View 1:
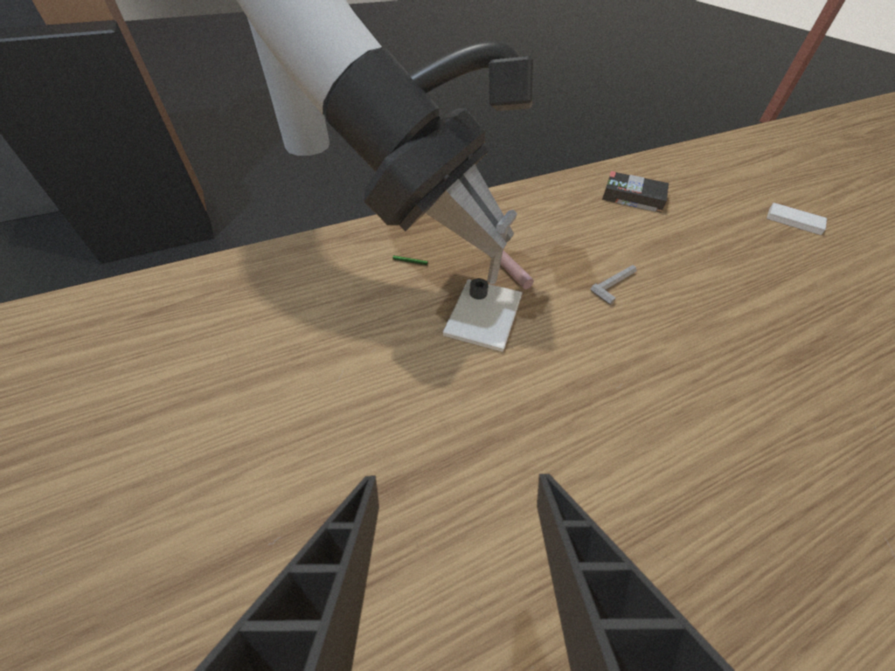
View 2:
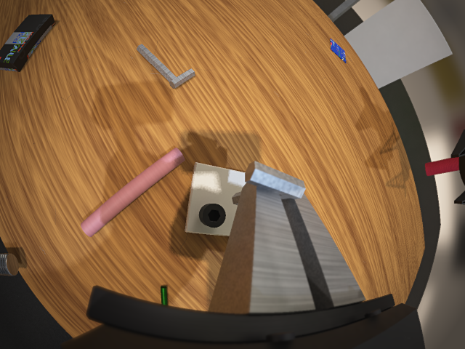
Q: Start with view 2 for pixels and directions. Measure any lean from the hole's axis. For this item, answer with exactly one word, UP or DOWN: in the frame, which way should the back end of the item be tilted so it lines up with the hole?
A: DOWN
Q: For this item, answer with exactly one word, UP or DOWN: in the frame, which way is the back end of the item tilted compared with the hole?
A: UP
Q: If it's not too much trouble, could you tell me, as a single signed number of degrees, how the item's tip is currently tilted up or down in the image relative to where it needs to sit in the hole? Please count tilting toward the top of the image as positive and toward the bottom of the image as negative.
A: -3°
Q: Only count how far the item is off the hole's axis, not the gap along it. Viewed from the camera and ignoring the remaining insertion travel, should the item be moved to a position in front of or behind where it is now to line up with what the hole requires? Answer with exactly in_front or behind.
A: in_front
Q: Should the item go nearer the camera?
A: Yes
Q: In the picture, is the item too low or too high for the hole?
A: It's too high in the picture.
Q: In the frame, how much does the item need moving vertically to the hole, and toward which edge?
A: 10.1 mm, toward the bottom edge
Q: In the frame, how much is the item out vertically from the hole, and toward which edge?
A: 10.1 mm, toward the top edge
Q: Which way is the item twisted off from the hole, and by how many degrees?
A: Clockwise, 9°
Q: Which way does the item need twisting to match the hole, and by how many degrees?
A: Counterclockwise, 9°
